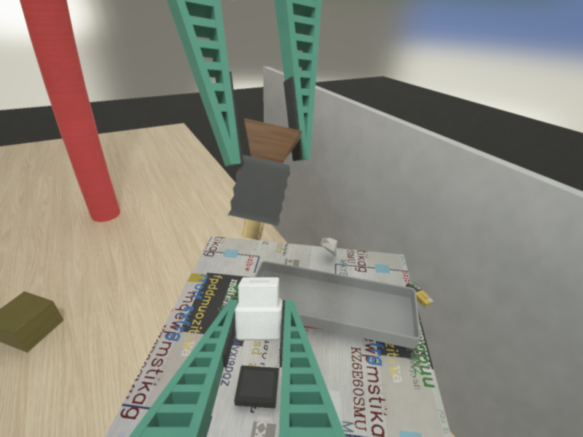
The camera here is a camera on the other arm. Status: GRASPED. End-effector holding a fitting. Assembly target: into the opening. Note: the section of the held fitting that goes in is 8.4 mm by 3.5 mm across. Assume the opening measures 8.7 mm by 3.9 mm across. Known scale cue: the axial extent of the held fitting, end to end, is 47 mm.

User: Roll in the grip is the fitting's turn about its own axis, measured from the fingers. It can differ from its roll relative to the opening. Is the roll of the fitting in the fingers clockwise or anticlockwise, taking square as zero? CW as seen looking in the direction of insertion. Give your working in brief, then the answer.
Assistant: Across its tip, its midline runs from x=242, y=236 to x=260, y=240
Square in the fingers, that would run from x=242, y=237 to x=259, y=238
So it's rolled about 33° clockwise
Final answer: clockwise

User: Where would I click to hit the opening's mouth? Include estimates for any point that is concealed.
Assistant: x=259, y=281

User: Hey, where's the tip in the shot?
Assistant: x=251, y=238

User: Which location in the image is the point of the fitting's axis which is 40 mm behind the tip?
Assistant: x=270, y=144

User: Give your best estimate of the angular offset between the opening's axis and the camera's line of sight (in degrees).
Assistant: 73°

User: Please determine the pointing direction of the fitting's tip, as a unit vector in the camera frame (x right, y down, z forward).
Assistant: [-0.21, 0.97, 0.10]

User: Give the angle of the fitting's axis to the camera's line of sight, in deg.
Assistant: 79°

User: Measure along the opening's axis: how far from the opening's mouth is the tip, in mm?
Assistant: 19.5 mm

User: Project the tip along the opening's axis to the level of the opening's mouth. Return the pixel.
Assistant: x=251, y=283

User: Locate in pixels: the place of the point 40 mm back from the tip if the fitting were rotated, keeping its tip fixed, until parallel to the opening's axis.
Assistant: x=250, y=141

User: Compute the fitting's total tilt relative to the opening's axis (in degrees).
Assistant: 12°
